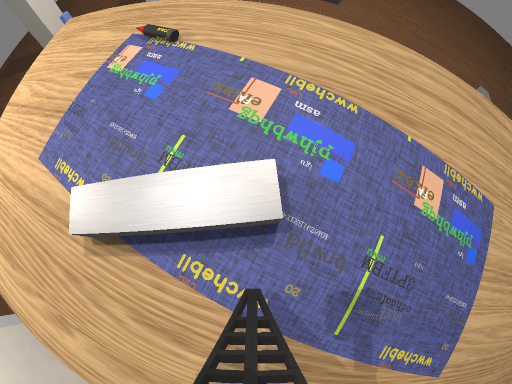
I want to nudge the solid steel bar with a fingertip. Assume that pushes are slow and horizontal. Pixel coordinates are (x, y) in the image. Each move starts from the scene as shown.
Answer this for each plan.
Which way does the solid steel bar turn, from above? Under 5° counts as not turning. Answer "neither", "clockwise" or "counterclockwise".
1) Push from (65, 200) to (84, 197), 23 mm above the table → neither
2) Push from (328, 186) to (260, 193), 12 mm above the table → neither
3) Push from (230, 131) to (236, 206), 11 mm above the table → clockwise
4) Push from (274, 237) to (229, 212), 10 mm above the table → counterclockwise
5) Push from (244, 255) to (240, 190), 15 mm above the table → counterclockwise
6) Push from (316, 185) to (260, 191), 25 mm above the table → neither
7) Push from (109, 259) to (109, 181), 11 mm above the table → clockwise
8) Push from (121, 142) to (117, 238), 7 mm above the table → counterclockwise
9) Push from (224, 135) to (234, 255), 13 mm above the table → clockwise
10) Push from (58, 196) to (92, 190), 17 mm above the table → neither
